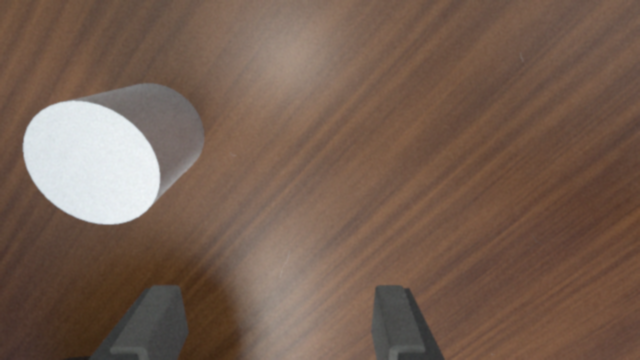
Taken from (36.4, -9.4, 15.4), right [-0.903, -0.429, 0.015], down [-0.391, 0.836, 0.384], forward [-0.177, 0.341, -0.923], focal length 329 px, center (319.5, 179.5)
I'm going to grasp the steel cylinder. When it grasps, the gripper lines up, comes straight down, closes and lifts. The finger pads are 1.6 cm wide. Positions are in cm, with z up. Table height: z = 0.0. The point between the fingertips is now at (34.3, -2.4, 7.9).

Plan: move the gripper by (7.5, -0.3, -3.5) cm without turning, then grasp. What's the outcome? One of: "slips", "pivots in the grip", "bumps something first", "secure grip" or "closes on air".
secure grip

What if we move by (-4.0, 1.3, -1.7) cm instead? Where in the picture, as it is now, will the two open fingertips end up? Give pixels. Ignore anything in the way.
(295, 334) and (441, 334)

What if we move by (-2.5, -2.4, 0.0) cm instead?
(295, 278) and (489, 278)

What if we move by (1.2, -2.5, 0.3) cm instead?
(165, 234) and (381, 234)

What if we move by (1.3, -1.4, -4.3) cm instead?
(201, 191) and (342, 191)

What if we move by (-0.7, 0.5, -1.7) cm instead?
(218, 290) and (375, 290)

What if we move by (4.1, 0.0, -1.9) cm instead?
(82, 226) and (253, 226)

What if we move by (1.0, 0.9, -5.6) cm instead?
(203, 224) and (324, 224)
